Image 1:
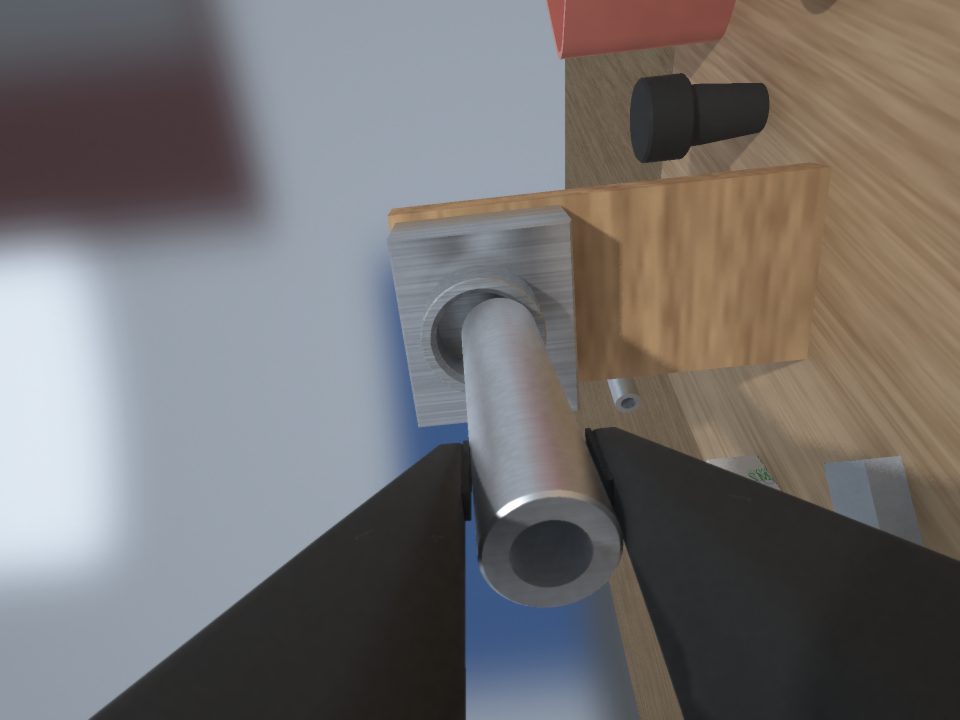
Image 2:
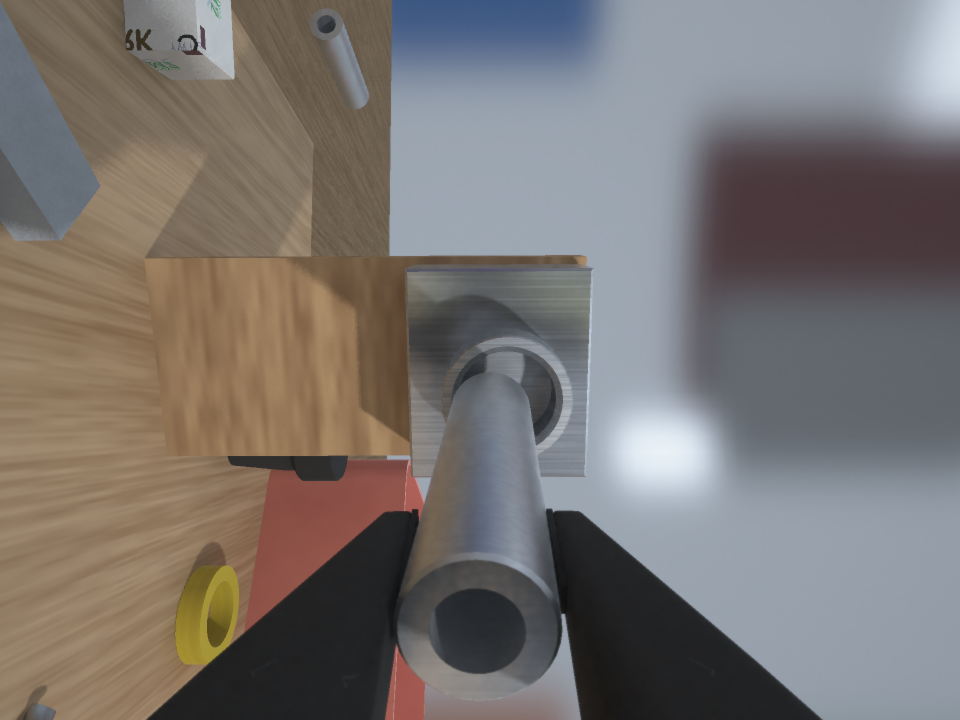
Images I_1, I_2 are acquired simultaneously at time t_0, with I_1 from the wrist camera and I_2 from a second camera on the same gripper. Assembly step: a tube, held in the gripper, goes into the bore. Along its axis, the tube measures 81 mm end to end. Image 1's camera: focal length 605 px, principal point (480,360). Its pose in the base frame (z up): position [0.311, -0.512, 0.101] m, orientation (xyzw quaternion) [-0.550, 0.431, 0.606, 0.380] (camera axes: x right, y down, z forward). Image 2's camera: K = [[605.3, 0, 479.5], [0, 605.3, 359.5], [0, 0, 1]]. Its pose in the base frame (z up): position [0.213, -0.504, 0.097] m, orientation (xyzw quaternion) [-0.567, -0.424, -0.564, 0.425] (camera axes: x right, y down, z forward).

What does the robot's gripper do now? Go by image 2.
Swing the tube's rear end 2 degrees right, pivoting on its tip. Shift the tube 4.2 mm right. Then guide it straight in.
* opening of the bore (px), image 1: (483,339)
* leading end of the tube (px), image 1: (499,334)
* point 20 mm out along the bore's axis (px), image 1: (486,373)
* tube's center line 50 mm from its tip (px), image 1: (522,434)
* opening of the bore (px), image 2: (507,401)
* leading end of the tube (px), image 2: (490,410)
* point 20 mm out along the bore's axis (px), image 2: (511,426)
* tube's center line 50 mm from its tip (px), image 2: (484,505)
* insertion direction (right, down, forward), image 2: [0.00, -0.20, 0.98]
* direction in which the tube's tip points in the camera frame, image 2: [0.04, -0.22, 0.97]
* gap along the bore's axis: 1.9 mm
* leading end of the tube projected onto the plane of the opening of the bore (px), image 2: (490,408)
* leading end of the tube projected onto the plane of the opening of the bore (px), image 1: (498,331)
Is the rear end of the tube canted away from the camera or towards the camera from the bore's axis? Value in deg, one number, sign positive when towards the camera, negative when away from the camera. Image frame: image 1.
+1
